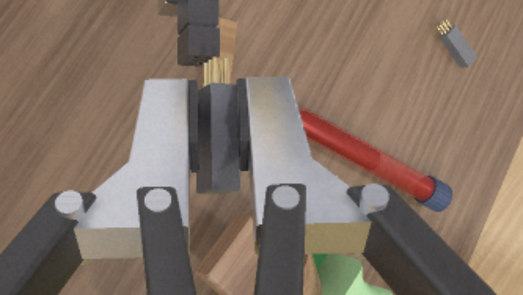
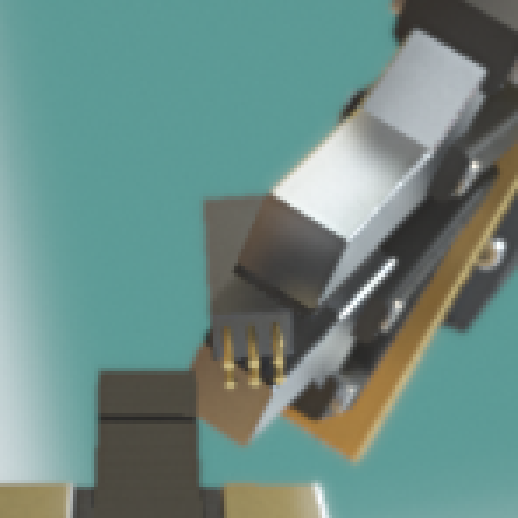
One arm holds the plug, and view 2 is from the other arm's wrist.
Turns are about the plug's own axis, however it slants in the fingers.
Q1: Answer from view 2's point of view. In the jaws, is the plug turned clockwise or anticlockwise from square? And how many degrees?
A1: 23° anticlockwise
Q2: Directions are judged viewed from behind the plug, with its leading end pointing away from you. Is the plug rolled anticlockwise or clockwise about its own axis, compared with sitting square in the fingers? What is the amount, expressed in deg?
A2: 23° clockwise
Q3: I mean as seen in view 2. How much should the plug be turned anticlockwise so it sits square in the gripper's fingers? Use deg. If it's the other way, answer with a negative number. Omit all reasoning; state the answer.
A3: -23
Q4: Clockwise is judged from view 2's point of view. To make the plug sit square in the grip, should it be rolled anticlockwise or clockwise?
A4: Clockwise
